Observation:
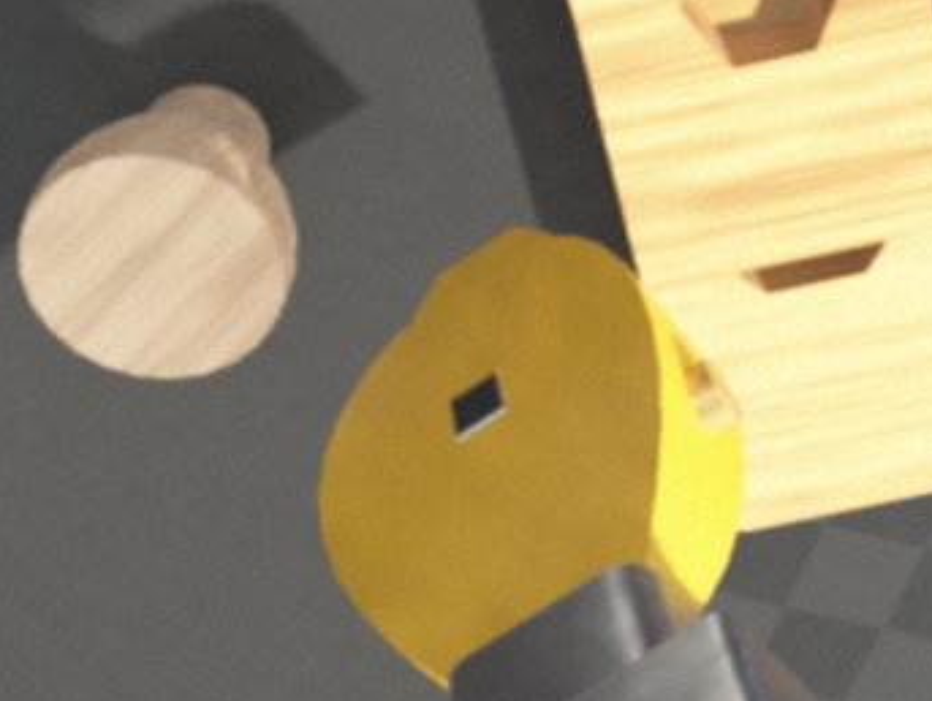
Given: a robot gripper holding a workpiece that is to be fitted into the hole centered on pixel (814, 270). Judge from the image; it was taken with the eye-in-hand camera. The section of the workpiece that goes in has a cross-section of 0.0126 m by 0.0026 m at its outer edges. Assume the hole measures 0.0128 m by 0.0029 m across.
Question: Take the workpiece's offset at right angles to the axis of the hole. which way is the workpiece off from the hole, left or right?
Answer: left
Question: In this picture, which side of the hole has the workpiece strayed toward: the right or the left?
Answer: It has strayed toward the left.
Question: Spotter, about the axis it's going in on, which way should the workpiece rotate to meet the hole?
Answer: Clockwise
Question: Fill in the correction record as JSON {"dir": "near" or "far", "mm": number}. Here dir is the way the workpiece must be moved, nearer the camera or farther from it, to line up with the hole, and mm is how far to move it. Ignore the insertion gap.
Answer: {"dir": "far", "mm": 10.5}
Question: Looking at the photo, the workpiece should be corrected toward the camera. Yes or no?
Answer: No
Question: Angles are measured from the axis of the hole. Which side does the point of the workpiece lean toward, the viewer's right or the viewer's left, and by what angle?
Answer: The viewer's left, 9°
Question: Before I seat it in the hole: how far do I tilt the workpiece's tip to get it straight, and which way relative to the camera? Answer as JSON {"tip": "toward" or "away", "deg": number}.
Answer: {"tip": "away", "deg": 7}
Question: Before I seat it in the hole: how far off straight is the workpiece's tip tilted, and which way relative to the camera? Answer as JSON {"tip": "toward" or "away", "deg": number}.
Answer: {"tip": "toward", "deg": 7}
